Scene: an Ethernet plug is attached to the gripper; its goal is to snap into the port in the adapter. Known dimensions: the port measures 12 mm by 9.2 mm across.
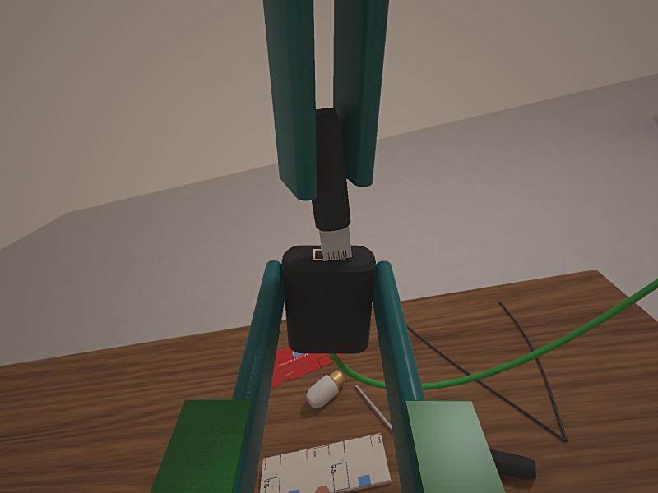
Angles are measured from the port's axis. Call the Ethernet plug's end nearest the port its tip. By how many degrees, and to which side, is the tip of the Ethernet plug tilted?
7° to the right
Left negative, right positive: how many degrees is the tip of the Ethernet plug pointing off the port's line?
7°
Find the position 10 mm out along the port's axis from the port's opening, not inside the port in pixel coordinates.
[329, 233]
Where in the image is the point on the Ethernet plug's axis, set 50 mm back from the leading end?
[321, 131]
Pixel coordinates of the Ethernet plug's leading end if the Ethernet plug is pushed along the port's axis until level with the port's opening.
[337, 257]
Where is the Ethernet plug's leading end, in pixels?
[337, 255]
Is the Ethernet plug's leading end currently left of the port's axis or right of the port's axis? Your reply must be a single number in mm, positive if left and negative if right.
-3
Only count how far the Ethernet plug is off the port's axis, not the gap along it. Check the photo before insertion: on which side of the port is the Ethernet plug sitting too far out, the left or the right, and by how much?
The right, 3 mm
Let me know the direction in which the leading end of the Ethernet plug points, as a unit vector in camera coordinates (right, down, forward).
[0.12, 0.85, 0.50]
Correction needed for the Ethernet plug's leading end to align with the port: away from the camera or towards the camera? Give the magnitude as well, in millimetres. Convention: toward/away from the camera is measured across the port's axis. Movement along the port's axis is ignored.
Away, 2 mm
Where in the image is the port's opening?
[329, 254]
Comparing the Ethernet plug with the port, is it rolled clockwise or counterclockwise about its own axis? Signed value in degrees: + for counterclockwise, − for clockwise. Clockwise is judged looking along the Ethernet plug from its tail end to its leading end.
+5
